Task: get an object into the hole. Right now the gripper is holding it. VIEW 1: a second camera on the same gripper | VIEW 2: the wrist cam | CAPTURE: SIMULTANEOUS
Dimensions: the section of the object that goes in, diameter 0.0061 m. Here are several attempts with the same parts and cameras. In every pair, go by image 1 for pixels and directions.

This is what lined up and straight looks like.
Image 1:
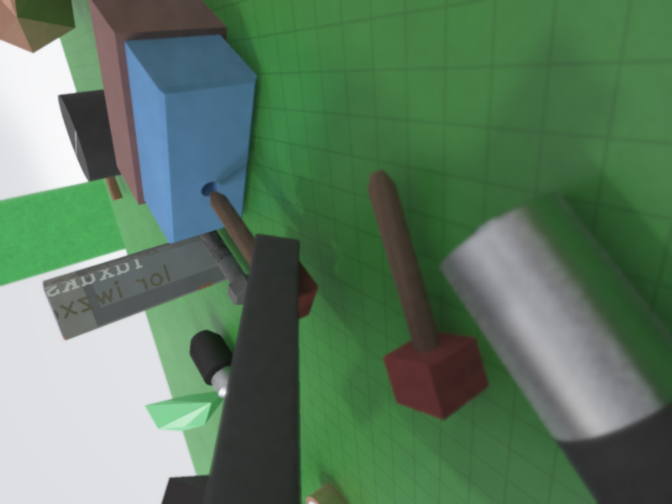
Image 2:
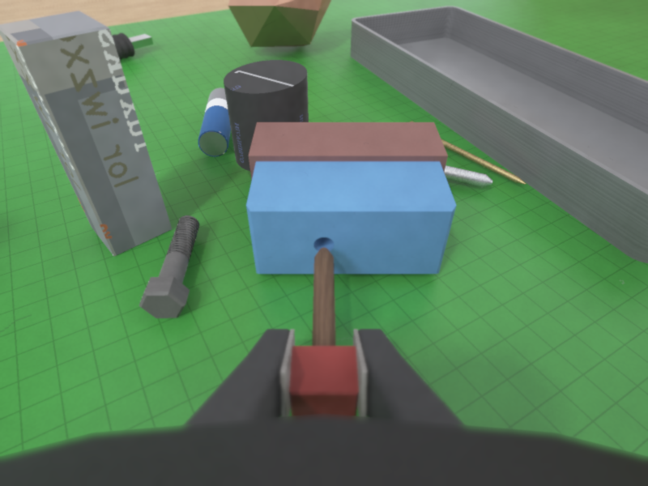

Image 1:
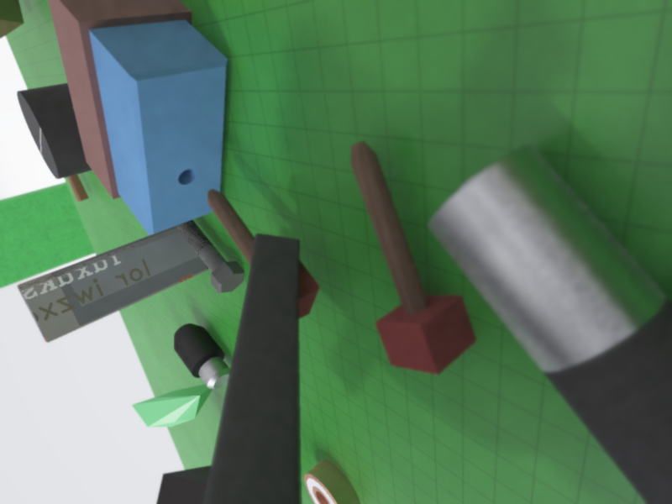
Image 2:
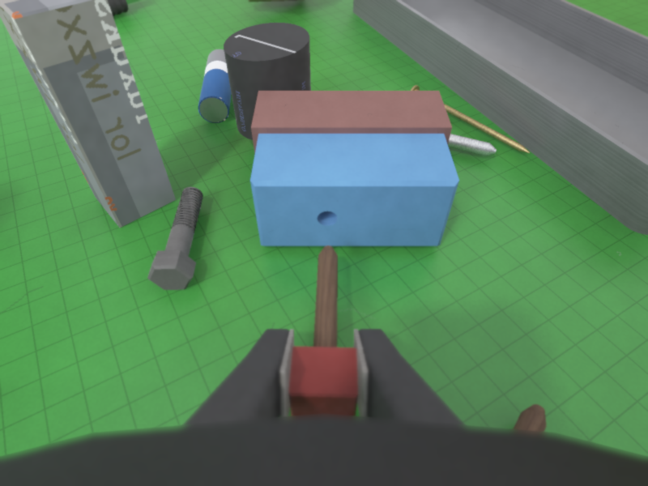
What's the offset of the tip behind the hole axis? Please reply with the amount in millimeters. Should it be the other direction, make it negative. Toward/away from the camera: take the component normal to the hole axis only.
1.3

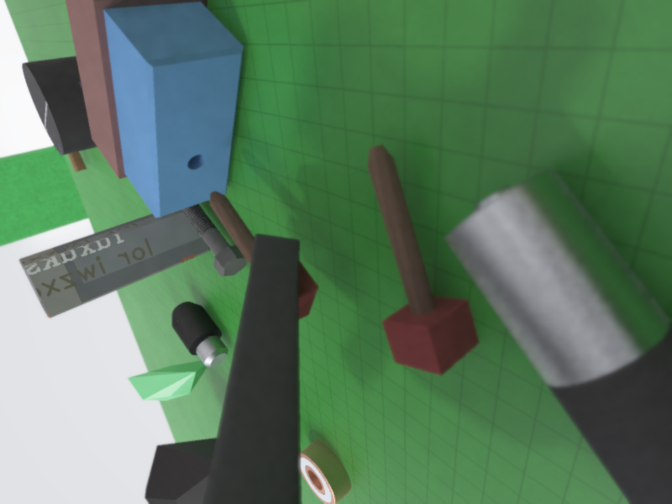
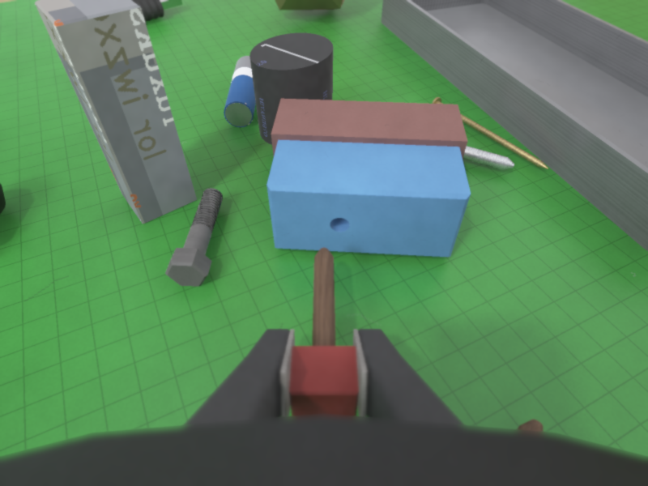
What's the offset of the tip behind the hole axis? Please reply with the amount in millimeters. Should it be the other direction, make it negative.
4.0
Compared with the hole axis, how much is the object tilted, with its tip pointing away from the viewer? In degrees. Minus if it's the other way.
6

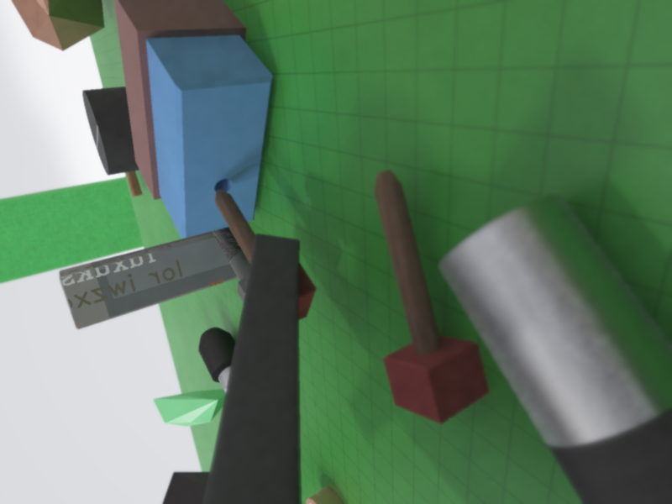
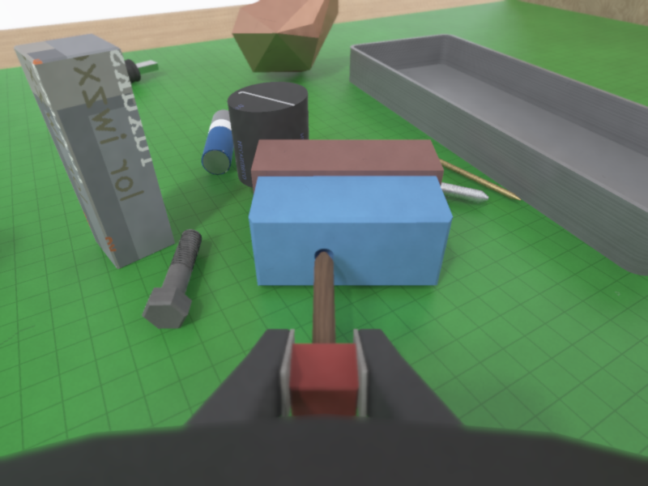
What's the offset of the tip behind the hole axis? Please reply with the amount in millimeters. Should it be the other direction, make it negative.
-0.9
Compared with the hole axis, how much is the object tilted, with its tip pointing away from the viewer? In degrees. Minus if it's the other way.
0
